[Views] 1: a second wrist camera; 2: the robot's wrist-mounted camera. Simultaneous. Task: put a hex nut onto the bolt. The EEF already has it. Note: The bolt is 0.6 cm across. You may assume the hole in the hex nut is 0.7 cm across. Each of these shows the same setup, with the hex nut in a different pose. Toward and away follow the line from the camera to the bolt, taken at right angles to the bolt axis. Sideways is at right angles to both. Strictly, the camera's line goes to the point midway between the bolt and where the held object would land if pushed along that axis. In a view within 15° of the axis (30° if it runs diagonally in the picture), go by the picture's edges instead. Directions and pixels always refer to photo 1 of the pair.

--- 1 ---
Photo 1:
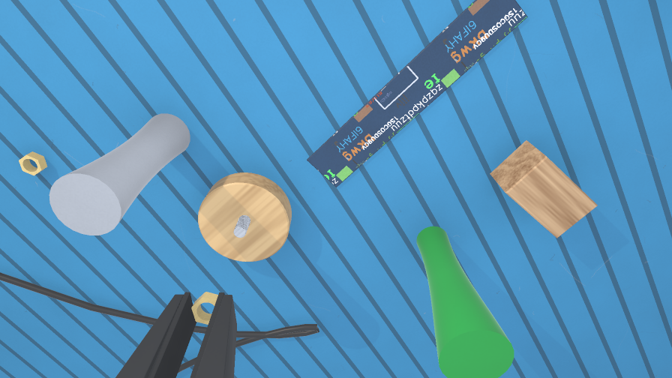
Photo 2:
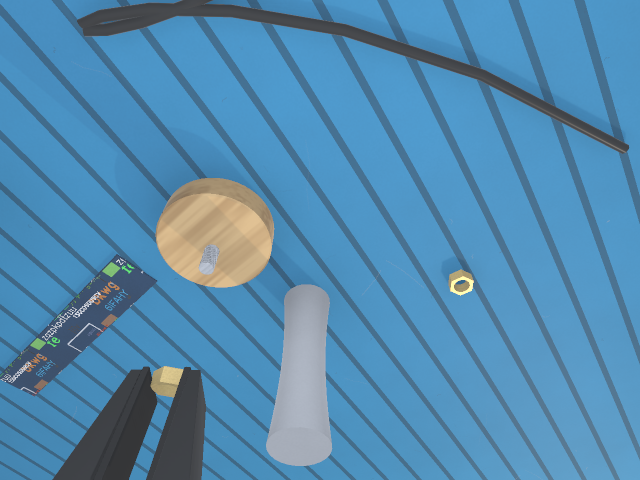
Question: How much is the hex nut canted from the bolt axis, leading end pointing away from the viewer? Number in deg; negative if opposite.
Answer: 14
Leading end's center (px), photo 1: x=210, y=304
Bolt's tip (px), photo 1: x=239, y=232
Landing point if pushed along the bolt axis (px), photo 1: x=239, y=232
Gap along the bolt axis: 50.9 mm

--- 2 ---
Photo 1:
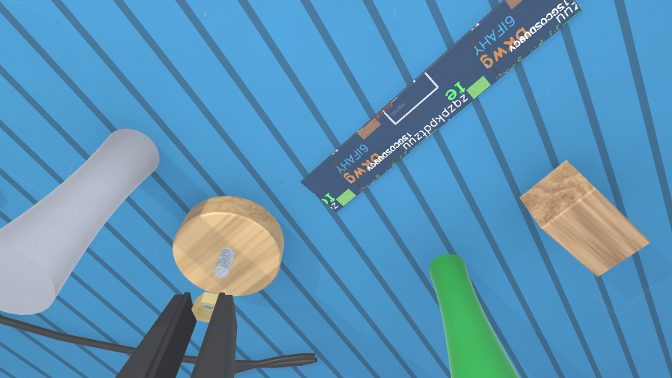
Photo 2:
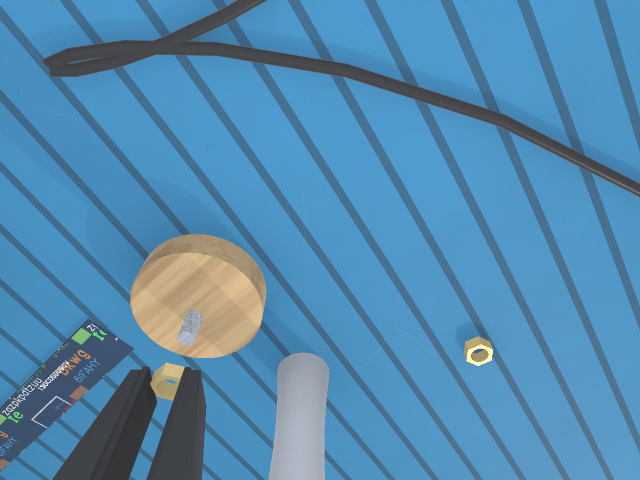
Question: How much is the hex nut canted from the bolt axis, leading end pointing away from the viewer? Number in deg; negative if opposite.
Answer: 0
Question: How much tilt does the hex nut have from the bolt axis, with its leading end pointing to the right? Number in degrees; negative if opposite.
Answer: 0
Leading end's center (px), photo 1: x=210, y=302
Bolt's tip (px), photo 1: x=221, y=272
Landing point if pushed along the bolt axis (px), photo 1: x=221, y=272
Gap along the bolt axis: 16.1 mm

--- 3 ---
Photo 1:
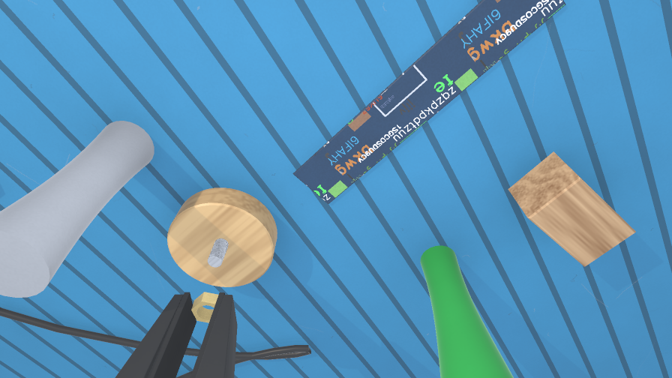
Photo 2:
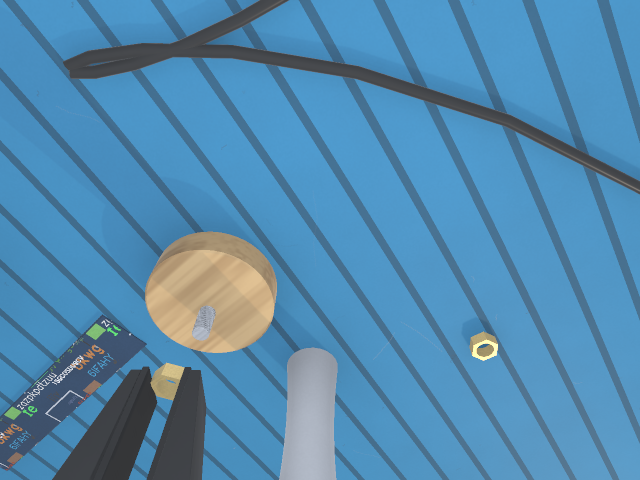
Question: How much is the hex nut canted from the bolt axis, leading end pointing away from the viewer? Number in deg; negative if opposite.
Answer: 2
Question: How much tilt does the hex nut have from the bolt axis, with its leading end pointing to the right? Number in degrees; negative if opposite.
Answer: -3
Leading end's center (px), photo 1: x=210, y=302
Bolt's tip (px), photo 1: x=214, y=262
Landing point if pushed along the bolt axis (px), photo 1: x=223, y=265
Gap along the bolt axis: 20.6 mm

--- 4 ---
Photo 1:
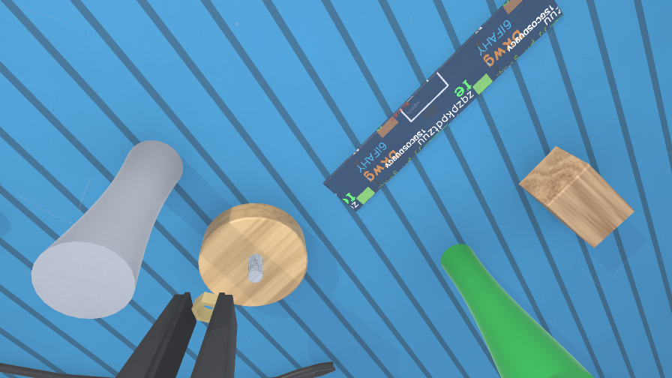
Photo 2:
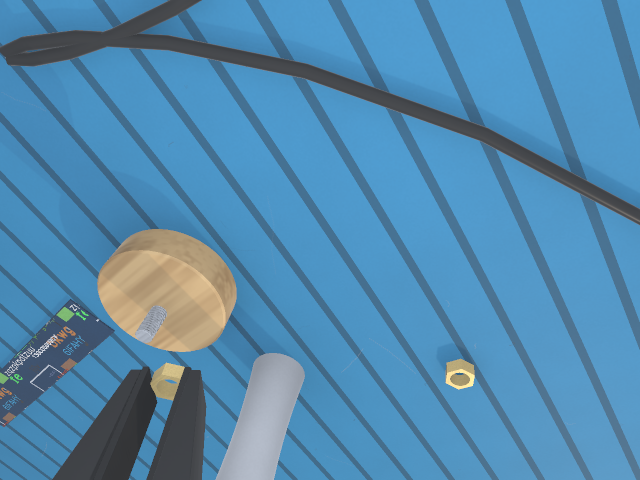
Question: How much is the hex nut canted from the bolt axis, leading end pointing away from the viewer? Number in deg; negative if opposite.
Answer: -6
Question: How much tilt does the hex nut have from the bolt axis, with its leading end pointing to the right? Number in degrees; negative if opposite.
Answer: 8
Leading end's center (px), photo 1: x=210, y=302
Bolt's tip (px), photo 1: x=255, y=277
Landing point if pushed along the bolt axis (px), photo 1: x=214, y=279
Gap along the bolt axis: 13.2 mm
